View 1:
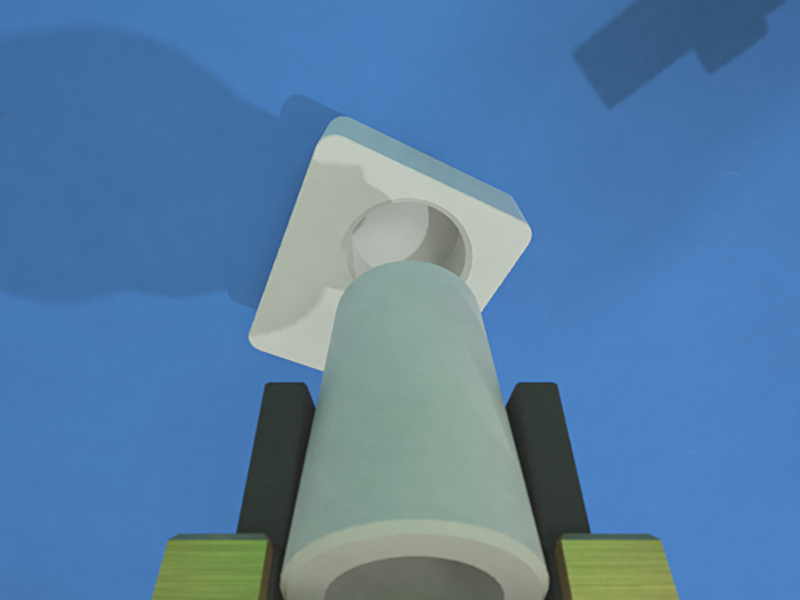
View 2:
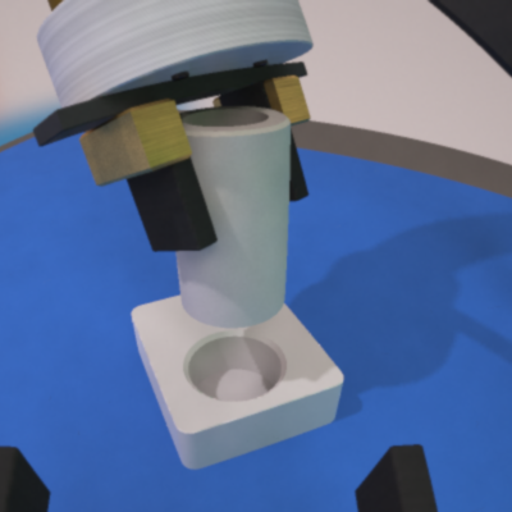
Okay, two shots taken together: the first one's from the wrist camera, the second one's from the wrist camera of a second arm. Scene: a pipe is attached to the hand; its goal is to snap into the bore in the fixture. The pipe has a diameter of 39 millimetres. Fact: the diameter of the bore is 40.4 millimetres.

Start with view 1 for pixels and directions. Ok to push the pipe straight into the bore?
Yes. It's lined up and straight, so slide it straight in.
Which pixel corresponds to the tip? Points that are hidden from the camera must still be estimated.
(407, 323)
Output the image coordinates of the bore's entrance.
(406, 261)
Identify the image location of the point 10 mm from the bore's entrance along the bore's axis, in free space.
(406, 276)
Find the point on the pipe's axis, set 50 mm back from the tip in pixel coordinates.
(411, 493)
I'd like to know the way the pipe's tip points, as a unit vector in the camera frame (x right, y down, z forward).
[0.00, -0.56, 0.83]
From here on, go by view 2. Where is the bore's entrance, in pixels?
(234, 363)
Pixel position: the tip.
(232, 295)
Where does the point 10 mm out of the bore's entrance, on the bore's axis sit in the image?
(234, 345)
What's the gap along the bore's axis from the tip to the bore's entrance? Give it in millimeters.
34.8 mm
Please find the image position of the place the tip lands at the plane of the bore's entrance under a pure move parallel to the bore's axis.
(234, 363)
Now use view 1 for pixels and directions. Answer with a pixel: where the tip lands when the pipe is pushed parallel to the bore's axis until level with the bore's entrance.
(406, 261)
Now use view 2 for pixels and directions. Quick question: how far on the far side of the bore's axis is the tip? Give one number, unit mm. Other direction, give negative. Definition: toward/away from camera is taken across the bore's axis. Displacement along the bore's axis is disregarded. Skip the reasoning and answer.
0.0
